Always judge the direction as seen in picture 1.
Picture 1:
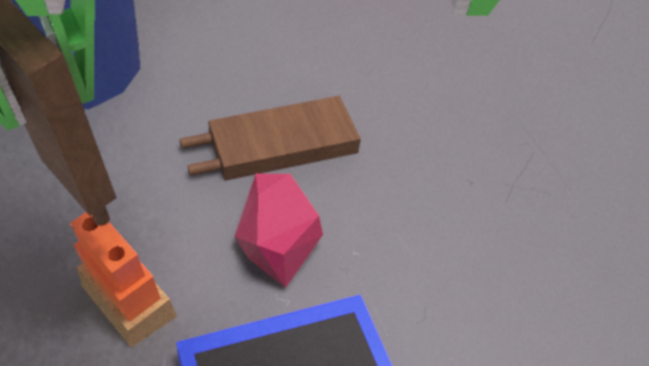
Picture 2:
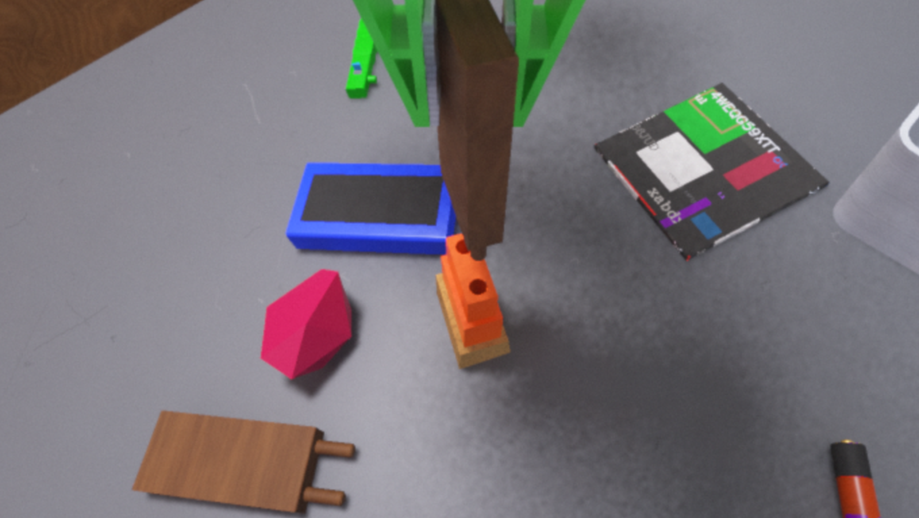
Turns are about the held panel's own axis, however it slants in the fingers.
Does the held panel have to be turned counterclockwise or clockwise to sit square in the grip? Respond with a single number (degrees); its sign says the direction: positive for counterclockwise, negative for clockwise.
-17
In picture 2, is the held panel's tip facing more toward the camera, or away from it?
Away
